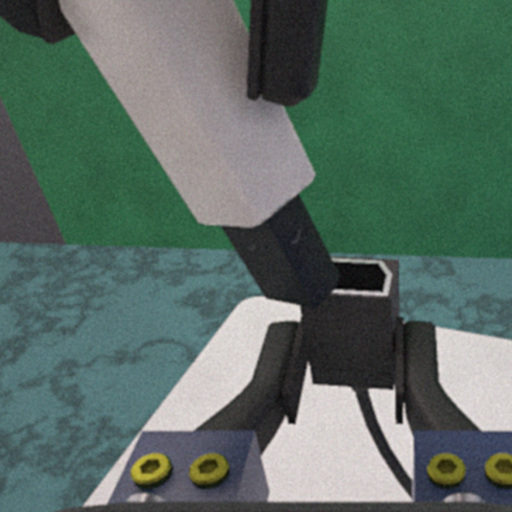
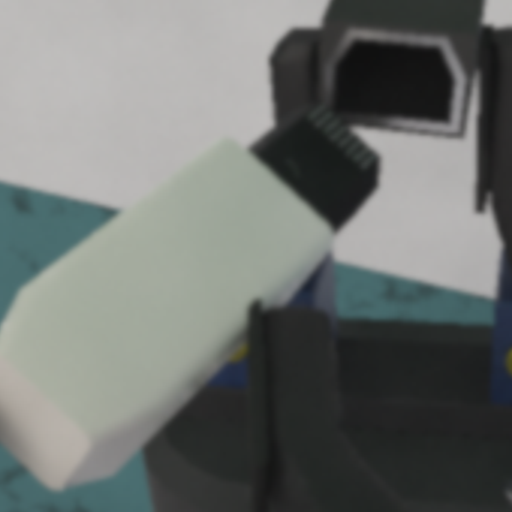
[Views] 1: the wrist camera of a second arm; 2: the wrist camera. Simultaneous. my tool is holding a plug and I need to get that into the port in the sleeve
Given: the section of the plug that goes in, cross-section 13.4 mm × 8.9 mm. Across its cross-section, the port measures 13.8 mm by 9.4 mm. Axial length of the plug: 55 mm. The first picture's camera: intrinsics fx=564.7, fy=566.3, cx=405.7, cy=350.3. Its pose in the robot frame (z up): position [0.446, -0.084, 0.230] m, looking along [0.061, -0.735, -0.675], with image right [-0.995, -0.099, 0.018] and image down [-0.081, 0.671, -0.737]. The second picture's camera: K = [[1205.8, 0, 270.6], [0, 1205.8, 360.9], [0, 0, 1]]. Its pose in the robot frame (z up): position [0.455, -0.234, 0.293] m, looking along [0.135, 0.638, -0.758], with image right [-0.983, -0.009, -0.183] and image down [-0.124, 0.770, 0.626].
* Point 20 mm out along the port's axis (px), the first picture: (341, 175)
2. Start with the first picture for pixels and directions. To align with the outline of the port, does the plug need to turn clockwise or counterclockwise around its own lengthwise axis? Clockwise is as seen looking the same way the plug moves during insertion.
Counterclockwise
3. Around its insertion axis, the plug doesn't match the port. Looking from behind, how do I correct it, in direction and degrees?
Counter-clockwise by 30°
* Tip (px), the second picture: (333, 152)
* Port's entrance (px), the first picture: (350, 276)
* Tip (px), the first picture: (306, 288)
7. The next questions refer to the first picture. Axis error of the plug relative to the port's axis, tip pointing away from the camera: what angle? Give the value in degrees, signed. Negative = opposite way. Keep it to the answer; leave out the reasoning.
-5
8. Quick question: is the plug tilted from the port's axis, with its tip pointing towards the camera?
Yes
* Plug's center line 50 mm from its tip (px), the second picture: (61, 392)
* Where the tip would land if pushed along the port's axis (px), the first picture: (308, 301)
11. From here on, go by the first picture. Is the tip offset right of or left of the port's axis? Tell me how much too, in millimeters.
Left, 8.1 mm
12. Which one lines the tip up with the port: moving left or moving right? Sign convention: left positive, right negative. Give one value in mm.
-8.1
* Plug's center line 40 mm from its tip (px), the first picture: (174, 52)
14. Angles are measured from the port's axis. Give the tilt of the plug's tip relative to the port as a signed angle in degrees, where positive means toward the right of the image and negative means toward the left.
+19°
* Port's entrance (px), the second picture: (394, 80)
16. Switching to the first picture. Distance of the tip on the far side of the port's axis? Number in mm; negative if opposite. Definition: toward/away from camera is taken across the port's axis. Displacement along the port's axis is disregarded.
-6.6
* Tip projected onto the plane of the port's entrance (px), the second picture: (337, 141)
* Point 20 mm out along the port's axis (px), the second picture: (368, 169)
